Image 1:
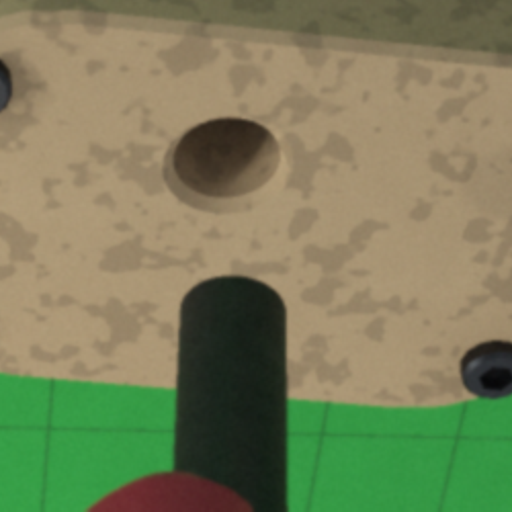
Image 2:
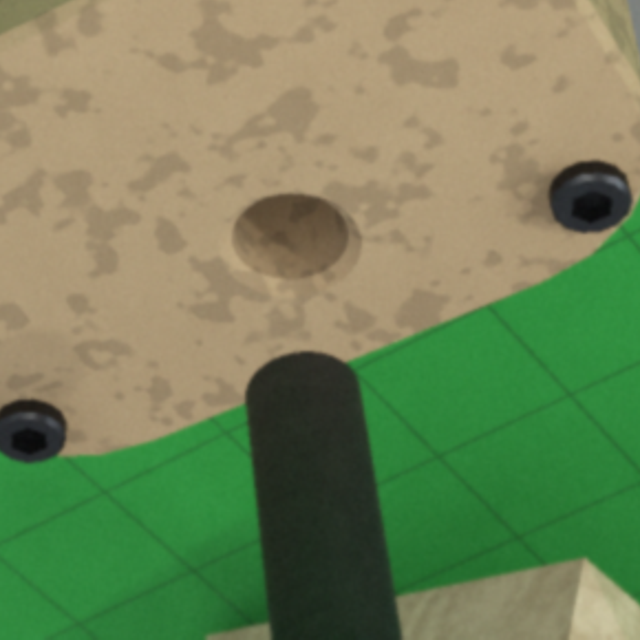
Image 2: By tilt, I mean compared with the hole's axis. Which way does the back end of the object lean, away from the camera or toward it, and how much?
Toward the camera, 4 degrees.
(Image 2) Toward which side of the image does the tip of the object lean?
Left
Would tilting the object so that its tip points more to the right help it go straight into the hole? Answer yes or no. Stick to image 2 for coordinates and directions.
yes
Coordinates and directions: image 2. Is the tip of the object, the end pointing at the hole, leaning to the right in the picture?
No
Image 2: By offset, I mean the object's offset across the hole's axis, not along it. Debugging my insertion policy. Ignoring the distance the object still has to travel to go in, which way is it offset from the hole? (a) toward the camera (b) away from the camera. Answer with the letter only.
a
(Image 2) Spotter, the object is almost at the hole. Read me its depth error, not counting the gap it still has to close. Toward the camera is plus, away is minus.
+0.6 mm
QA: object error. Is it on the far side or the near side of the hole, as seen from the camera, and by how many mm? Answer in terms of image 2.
Near side, 0.6 mm
